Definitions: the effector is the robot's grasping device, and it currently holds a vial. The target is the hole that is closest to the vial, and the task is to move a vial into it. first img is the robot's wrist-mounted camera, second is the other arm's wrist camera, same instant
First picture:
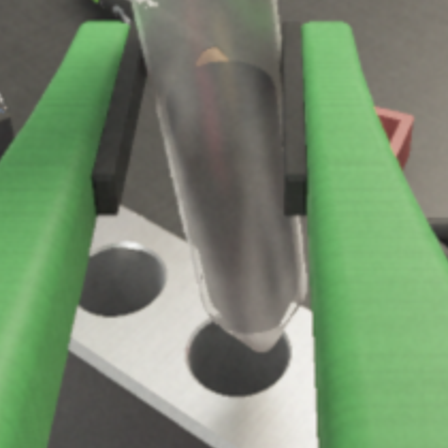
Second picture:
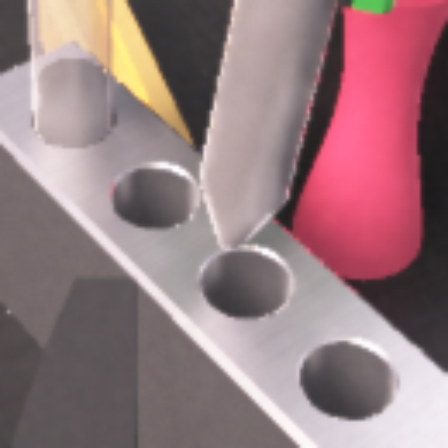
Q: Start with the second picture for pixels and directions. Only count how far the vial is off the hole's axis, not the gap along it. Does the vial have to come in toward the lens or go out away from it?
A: in
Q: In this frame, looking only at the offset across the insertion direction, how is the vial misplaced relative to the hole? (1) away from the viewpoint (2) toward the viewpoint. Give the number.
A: 1
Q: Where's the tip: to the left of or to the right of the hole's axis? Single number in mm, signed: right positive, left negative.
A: -3.7
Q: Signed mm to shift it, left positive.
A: -3.7 mm
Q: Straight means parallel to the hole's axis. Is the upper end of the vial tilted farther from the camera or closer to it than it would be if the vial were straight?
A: farther
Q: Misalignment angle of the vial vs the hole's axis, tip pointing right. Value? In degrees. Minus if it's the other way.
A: -6.0
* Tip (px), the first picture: (262, 341)
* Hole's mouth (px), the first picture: (238, 351)
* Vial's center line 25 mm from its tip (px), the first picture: (246, 248)
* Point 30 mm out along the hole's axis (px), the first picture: (234, 227)
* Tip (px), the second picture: (230, 244)
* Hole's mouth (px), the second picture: (246, 281)
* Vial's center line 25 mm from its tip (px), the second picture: (253, 145)
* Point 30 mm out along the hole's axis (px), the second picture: (256, 173)
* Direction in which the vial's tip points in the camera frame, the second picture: [-0.14, 0.77, 0.63]
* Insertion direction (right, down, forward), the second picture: [-0.03, 0.72, 0.70]
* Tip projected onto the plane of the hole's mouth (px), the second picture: (228, 266)
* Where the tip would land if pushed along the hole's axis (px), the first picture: (262, 365)
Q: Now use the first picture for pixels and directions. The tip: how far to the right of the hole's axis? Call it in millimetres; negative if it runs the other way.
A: 4.1
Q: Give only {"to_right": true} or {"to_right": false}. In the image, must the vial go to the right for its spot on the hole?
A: {"to_right": false}
